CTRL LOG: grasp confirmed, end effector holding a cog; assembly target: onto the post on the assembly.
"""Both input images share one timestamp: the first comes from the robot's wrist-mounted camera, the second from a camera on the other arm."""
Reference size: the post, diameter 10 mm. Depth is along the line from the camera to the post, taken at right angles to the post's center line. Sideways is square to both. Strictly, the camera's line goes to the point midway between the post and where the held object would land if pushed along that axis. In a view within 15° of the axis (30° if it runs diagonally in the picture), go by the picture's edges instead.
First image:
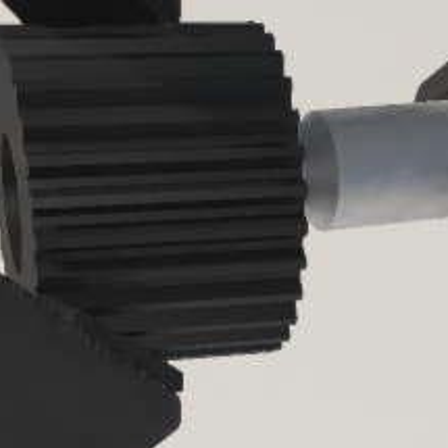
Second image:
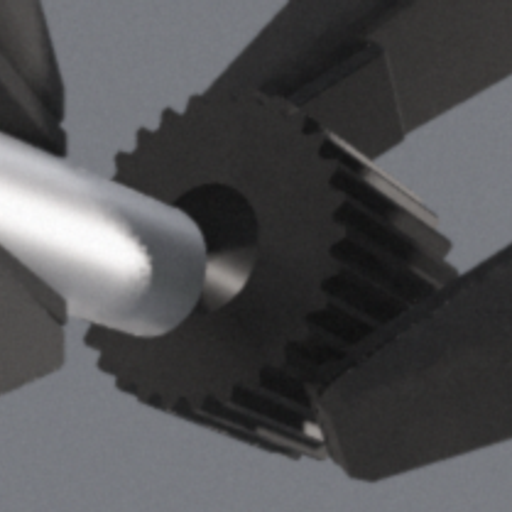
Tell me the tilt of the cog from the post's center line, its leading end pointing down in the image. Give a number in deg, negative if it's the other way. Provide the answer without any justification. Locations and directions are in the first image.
2.5
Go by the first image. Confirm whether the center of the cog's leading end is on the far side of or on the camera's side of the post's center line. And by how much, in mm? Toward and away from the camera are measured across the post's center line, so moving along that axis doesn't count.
camera's side, 2.8 mm
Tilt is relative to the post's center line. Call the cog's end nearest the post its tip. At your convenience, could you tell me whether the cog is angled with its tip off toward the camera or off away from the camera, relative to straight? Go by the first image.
Toward
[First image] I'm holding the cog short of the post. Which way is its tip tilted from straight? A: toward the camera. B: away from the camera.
A
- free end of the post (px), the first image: (294, 173)
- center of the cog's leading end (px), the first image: (260, 192)
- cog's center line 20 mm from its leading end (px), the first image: (15, 203)
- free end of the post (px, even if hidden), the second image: (167, 277)
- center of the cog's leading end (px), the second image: (202, 249)
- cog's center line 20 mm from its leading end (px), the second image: (325, 316)
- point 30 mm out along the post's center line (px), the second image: (351, 345)
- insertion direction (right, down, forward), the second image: [-0.54, 0.00, -0.84]
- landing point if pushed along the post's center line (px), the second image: (172, 237)
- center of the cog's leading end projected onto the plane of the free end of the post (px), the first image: (308, 187)
